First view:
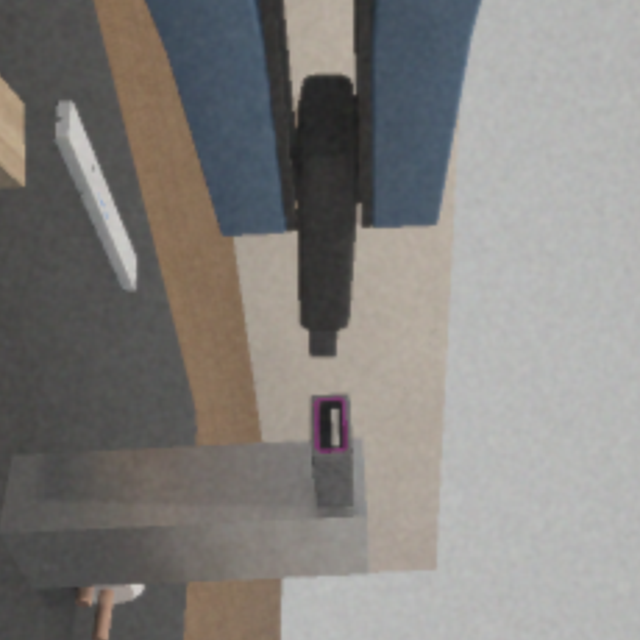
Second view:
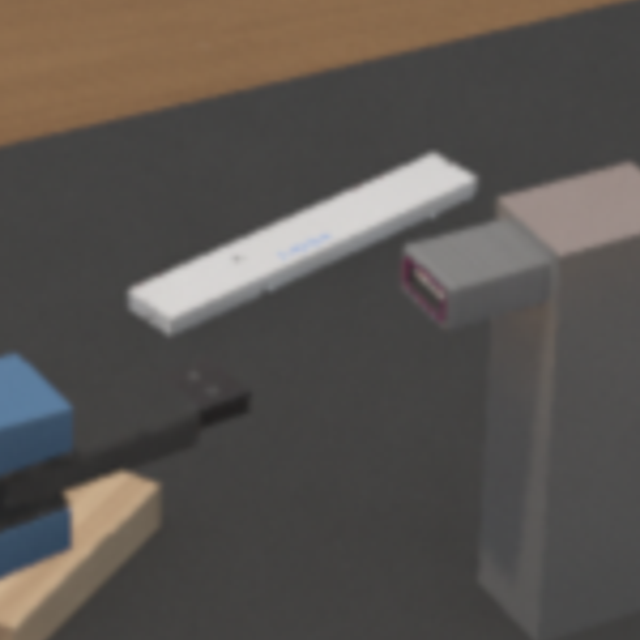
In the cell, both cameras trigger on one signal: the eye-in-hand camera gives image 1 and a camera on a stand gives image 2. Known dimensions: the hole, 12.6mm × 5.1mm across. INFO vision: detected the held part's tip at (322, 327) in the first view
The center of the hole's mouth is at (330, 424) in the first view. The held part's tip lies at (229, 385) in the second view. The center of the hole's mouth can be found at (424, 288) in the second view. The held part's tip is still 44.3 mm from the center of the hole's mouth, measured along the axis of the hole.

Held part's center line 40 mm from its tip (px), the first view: (326, 168)
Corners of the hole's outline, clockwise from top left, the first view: (318, 401), (341, 400), (344, 448), (319, 449)
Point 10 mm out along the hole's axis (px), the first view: (328, 396)
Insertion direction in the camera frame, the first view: [0.07, 0.59, 0.80]
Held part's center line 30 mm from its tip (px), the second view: (82, 436)
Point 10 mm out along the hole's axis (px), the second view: (374, 302)
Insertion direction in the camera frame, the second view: [0.88, -0.20, 0.44]
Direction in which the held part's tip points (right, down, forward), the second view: [0.78, -0.22, 0.58]
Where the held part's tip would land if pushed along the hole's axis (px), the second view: (457, 320)
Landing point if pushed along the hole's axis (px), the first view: (333, 470)

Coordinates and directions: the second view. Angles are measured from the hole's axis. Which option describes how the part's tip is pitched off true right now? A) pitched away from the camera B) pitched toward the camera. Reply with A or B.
A

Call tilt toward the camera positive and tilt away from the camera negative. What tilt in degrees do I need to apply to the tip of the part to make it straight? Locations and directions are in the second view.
+10°

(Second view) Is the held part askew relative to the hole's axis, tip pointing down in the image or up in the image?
Up

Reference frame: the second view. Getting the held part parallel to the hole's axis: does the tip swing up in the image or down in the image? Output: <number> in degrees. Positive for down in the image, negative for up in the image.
3

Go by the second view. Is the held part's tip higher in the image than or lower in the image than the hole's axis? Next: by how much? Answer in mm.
Lower, 6.9 mm

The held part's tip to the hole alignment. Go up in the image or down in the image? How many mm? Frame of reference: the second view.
Up, 6.9 mm

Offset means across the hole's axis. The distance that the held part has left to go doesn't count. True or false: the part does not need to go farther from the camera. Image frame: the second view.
False
